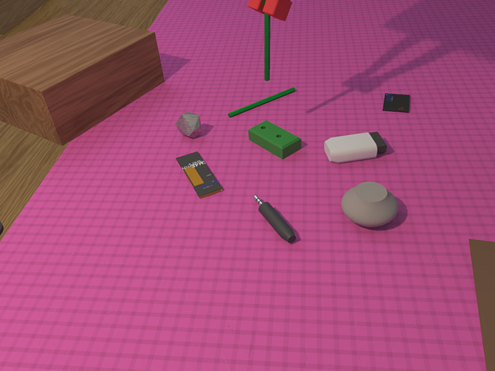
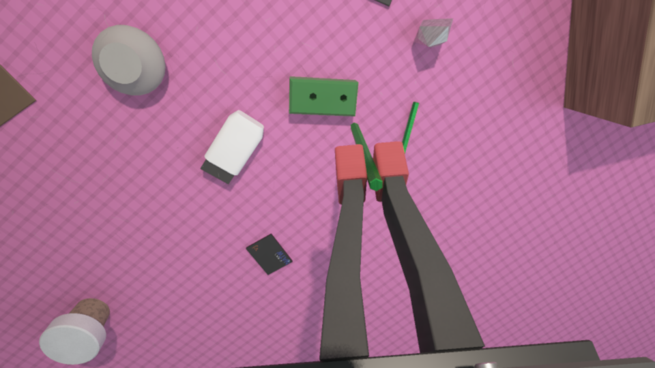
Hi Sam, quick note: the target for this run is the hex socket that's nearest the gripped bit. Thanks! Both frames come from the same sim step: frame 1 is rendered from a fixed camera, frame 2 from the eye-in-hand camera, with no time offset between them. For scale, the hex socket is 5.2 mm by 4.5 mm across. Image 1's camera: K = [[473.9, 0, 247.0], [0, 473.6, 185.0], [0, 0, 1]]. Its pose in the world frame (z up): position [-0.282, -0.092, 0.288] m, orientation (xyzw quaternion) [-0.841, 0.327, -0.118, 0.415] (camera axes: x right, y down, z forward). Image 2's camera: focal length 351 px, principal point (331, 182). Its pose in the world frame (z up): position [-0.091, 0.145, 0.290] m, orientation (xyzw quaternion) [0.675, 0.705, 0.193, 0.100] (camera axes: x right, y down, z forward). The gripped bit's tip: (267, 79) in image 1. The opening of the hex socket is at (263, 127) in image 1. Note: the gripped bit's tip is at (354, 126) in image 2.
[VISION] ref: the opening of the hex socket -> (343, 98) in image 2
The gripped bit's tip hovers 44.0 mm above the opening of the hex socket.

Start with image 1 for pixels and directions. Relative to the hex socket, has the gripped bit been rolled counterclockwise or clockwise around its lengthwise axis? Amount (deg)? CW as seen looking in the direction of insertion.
Hard to tell from this view: somewhere between 13 deg clockwise and 20 deg counterclockwise. A closer look or another angle would help.
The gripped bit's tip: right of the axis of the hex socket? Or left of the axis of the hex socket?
right
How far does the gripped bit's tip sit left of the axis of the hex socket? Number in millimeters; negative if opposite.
-5.4
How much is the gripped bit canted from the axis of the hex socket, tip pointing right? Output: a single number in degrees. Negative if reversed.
-3
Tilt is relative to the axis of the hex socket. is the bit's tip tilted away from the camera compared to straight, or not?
yes
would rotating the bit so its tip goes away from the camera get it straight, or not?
no
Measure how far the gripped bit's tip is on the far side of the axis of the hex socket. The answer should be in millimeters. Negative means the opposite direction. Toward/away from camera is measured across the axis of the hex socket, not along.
4.4
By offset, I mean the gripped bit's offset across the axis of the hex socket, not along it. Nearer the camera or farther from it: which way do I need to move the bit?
Nearer the camera.
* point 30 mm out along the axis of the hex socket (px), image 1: (261, 97)
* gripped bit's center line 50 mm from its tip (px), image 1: (267, 22)
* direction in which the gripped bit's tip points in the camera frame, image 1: [0.03, 0.72, 0.69]
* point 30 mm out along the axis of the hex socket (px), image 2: (351, 108)
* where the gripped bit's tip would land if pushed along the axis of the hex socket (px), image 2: (342, 108)
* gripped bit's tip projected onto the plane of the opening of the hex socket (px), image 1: (269, 124)
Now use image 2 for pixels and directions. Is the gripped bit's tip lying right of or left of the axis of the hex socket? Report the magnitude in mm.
left, 0.7 mm
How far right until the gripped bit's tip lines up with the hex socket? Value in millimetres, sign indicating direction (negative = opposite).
0.7
